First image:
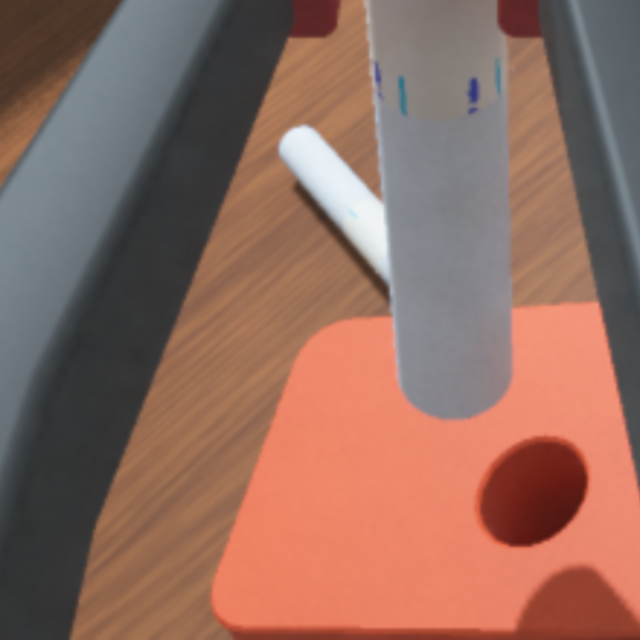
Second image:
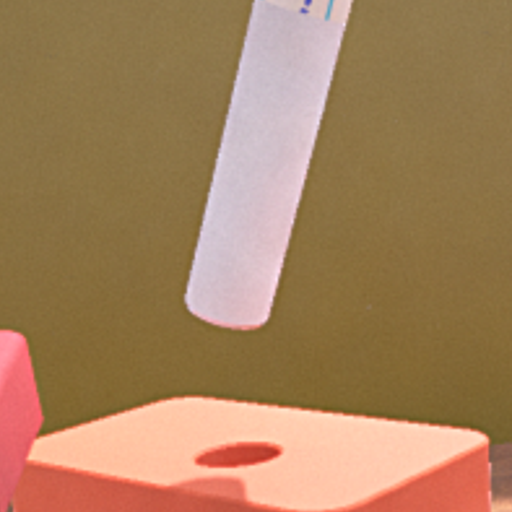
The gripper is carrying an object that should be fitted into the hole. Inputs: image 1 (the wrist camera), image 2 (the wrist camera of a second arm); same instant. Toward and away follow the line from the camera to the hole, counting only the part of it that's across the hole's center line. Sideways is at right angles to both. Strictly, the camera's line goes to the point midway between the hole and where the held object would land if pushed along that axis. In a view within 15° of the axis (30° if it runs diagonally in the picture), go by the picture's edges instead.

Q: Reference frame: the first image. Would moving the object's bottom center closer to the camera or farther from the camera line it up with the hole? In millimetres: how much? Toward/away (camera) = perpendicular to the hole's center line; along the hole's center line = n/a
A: 0 mm
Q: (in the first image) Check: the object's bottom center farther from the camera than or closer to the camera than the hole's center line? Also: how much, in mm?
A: 0 mm
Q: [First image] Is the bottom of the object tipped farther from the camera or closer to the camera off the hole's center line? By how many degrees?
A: 11.5° farther
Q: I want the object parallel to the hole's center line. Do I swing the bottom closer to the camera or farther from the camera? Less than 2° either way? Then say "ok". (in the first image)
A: closer
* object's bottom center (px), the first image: [455, 376]
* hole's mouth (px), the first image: [531, 490]
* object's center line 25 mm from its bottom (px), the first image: [447, 225]
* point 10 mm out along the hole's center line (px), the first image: [499, 443]
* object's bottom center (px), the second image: [225, 313]
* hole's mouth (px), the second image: [237, 454]
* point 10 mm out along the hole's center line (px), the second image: [231, 393]
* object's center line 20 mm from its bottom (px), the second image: [255, 190]
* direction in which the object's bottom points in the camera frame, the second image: [-0.28, 0.88, 0.37]
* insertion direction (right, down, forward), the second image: [0.07, 0.97, 0.24]
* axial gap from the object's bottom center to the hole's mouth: 23 mm
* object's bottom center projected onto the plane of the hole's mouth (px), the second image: [239, 453]
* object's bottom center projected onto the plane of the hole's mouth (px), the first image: [532, 487]
